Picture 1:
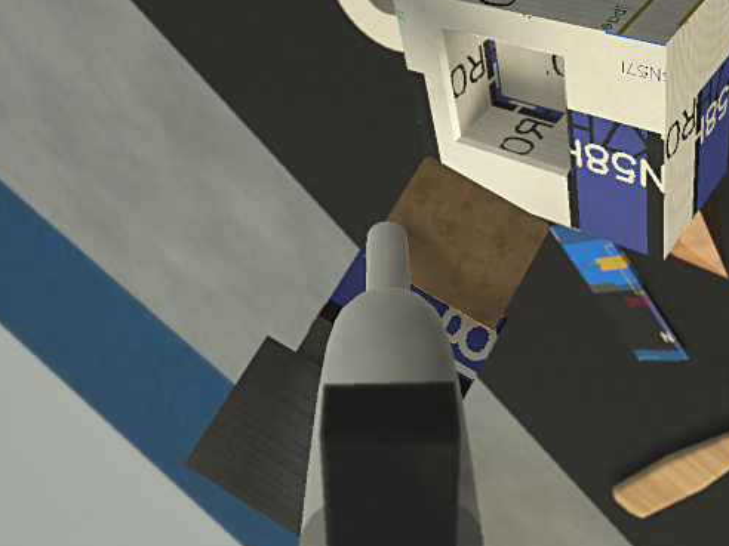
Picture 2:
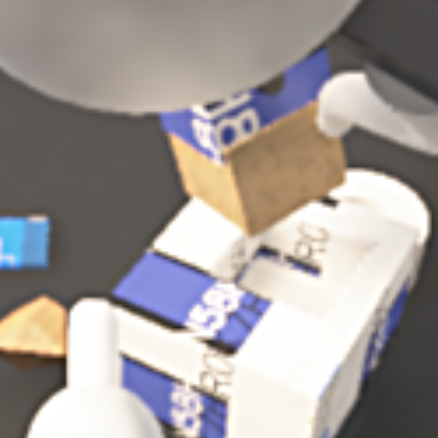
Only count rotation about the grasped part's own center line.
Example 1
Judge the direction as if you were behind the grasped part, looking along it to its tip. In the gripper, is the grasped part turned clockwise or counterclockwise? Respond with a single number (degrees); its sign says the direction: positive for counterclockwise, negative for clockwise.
-28

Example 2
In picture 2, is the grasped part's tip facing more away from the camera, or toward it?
away
